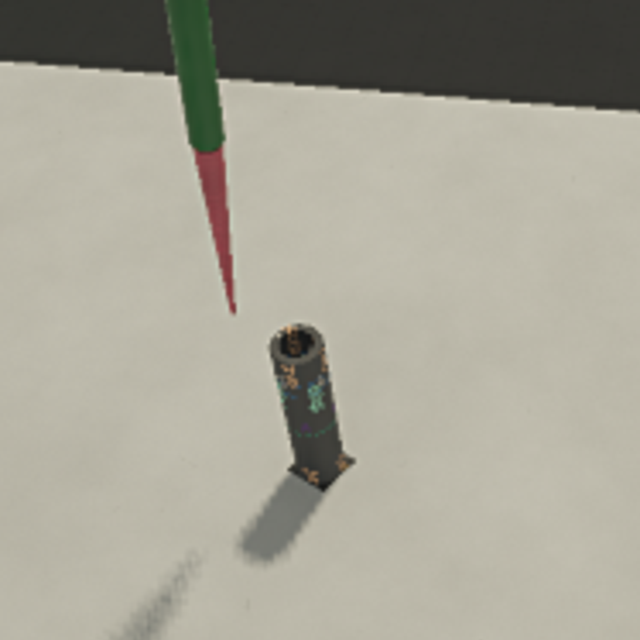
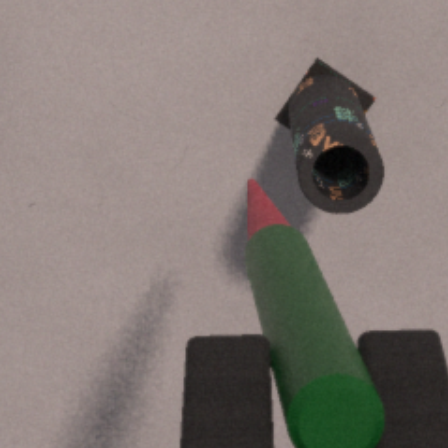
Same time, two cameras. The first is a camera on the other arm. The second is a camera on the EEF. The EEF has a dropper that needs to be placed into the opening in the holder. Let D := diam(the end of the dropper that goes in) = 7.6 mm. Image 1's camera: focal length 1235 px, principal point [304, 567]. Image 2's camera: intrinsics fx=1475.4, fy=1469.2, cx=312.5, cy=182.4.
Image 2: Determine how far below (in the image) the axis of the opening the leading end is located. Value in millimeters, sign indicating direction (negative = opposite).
-1
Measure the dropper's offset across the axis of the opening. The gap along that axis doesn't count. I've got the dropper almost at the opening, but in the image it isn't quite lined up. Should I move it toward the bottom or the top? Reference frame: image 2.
bottom
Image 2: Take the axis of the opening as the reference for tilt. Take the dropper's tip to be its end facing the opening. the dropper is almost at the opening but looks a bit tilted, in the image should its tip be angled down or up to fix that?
its tip should be angled up.
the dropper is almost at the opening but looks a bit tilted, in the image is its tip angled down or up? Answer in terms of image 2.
its tip is angled down.
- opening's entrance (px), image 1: [296, 344]
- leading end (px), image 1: [233, 313]
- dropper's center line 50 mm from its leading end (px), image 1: [209, 154]
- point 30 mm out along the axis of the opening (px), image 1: [280, 263]
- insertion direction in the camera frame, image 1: [0.13, 0.53, 0.84]
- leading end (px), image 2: [251, 183]
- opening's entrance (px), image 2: [341, 173]
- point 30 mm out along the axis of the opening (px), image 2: [353, 219]
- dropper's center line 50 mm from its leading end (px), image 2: [275, 249]
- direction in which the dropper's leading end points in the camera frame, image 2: [-0.10, -0.18, 0.98]
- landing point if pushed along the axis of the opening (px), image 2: [251, 166]
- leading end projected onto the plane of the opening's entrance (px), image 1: [240, 341]
